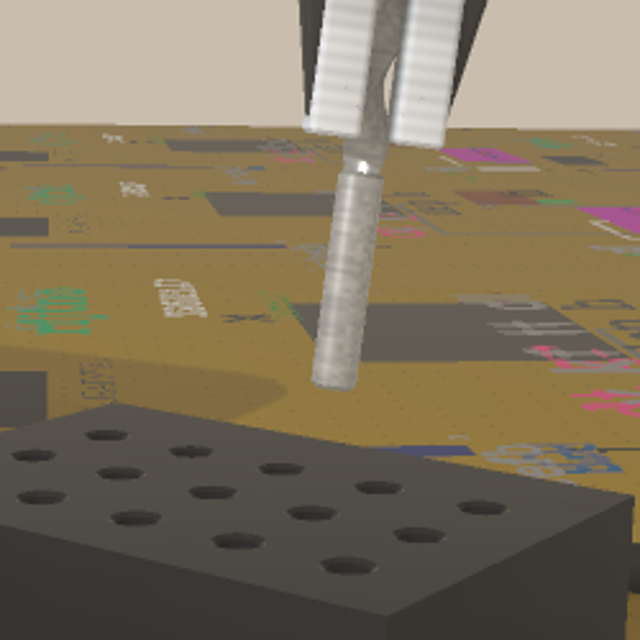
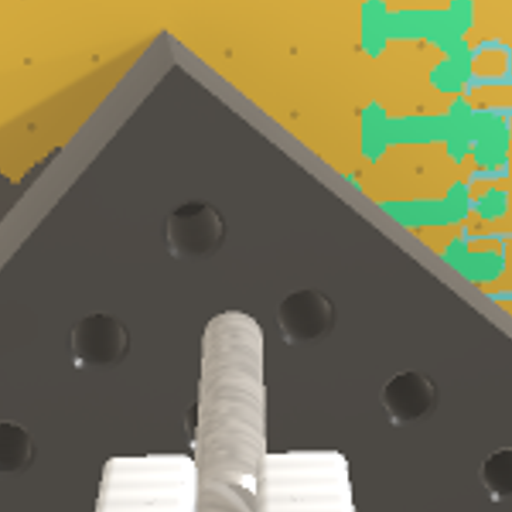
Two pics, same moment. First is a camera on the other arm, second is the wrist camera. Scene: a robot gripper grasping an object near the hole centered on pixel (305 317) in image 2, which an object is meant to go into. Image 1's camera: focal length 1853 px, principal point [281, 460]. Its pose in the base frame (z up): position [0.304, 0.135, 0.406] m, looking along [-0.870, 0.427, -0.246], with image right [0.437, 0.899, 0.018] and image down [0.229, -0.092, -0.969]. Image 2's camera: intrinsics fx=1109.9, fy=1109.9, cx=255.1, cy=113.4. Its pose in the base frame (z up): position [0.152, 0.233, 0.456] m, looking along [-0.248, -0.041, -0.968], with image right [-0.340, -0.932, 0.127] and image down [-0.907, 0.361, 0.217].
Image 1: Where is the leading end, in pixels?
[332, 387]

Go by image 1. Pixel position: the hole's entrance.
[238, 541]

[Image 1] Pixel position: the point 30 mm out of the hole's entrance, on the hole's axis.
[241, 310]

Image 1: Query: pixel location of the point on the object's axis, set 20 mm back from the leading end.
[354, 224]

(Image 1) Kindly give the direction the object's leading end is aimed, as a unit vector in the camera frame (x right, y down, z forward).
[-0.13, 0.98, 0.17]

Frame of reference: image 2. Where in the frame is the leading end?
[233, 335]

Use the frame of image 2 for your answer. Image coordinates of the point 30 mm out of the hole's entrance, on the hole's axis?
[361, 448]

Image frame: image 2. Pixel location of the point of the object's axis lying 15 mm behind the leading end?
[231, 422]

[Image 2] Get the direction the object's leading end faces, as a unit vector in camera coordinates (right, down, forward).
[-0.01, -0.28, 0.96]

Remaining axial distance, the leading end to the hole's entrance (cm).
2.18 cm

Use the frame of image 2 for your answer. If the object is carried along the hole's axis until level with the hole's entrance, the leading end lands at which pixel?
[212, 256]

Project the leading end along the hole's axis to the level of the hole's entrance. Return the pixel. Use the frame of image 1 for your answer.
[328, 558]

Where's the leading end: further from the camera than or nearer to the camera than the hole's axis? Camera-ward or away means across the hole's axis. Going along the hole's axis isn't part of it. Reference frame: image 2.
Nearer

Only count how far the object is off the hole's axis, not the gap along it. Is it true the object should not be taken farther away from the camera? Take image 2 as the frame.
No

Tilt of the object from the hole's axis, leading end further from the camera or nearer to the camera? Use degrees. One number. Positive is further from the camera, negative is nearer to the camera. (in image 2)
-1

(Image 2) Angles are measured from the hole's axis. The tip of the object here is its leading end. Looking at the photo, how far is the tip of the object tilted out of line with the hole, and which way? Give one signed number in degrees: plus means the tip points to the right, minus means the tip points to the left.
8°

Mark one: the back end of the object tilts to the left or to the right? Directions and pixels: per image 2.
left
